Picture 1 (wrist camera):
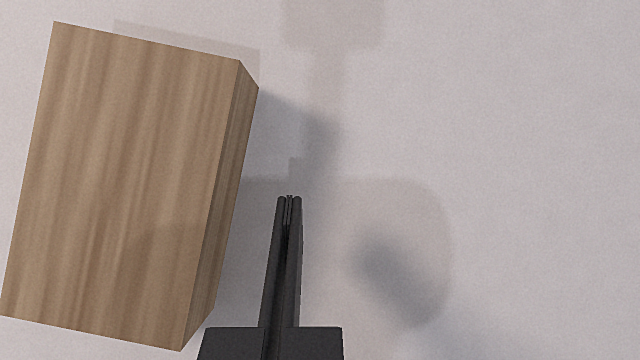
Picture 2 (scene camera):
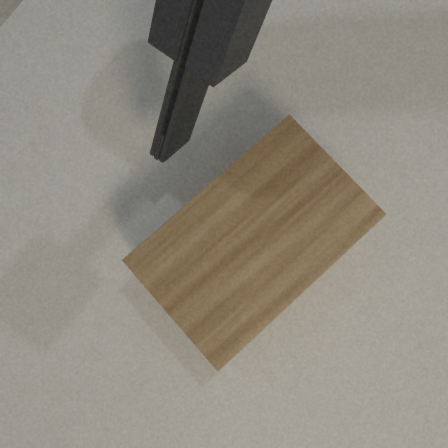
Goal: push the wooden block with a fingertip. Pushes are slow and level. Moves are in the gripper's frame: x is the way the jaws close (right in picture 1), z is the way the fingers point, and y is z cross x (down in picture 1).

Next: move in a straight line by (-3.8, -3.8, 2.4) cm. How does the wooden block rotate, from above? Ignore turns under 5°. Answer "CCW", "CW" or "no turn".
CCW

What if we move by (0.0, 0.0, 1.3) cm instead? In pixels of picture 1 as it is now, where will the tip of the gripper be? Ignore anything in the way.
(293, 199)

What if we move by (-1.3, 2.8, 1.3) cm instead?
(265, 252)

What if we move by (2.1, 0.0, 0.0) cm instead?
(349, 220)

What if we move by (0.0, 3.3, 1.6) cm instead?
(296, 254)
